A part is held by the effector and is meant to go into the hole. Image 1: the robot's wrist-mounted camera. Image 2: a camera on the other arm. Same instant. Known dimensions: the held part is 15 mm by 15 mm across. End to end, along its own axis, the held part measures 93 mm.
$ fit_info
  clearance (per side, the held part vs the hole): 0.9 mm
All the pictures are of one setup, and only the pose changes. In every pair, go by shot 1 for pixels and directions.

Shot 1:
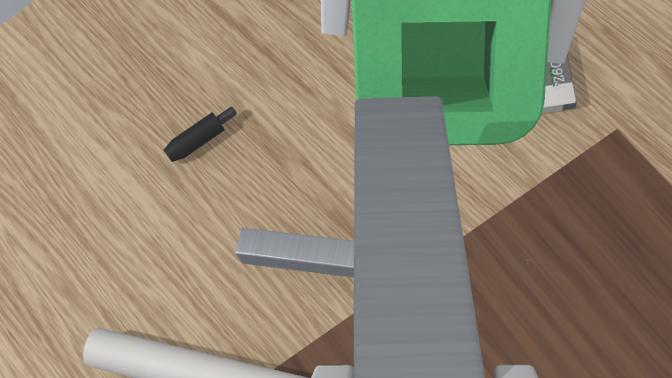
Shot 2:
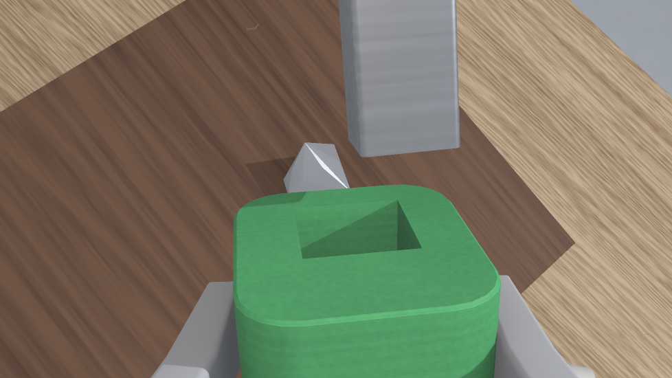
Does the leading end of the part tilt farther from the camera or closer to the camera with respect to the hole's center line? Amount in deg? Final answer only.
closer, 8°
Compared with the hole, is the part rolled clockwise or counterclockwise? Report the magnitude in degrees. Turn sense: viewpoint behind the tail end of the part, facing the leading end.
0°
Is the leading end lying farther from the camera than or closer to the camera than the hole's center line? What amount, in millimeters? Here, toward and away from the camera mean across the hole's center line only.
farther, 8 mm
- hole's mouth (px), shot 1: [448, 68]
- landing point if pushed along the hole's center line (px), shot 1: [398, 116]

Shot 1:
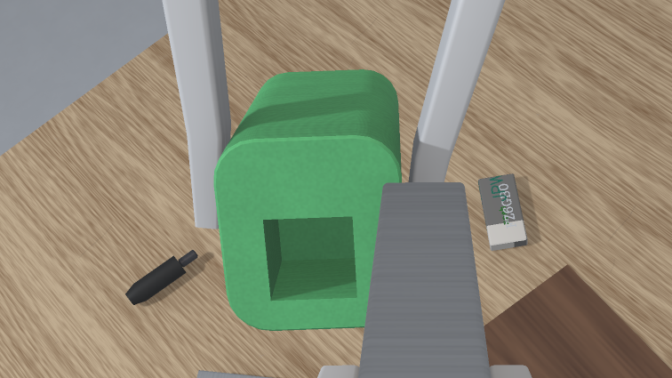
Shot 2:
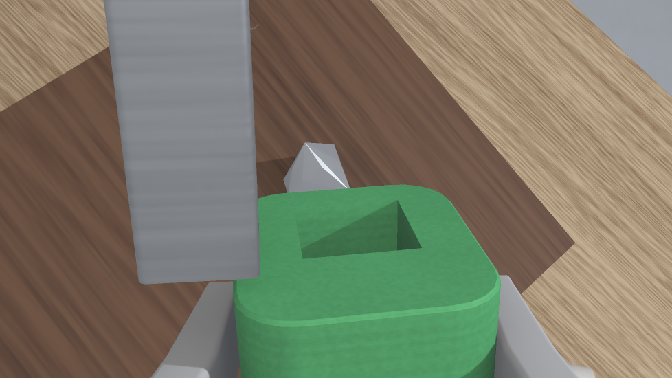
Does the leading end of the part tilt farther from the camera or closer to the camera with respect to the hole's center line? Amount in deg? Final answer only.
0°
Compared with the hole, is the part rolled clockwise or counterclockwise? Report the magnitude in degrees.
clockwise, 1°
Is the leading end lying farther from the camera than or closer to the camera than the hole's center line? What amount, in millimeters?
closer, 10 mm
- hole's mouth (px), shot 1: [310, 259]
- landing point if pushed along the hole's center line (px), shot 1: [423, 217]

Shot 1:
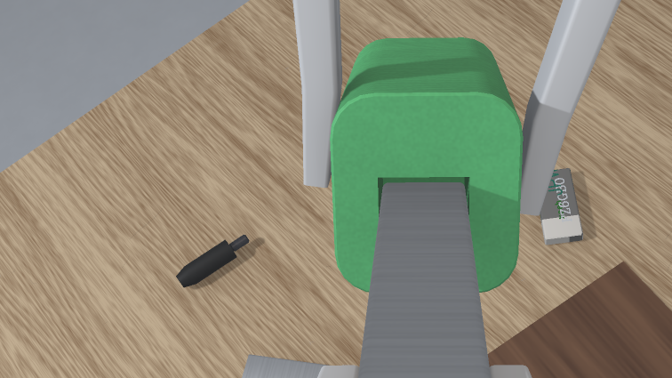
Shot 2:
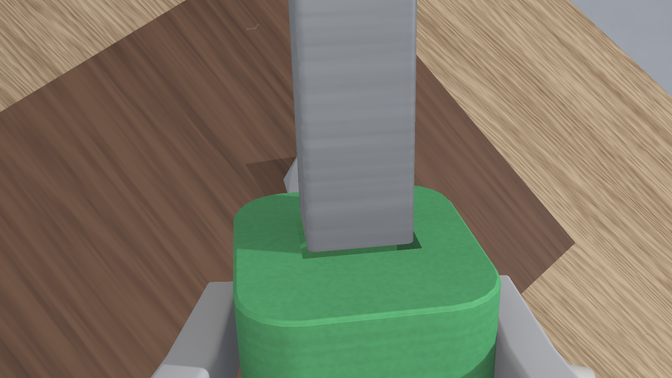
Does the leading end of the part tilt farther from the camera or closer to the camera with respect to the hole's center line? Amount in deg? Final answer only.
0°
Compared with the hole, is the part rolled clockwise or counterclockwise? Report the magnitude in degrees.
0°
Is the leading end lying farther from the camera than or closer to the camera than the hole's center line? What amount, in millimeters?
0 mm
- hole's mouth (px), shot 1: [423, 220]
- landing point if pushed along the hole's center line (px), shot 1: [423, 220]
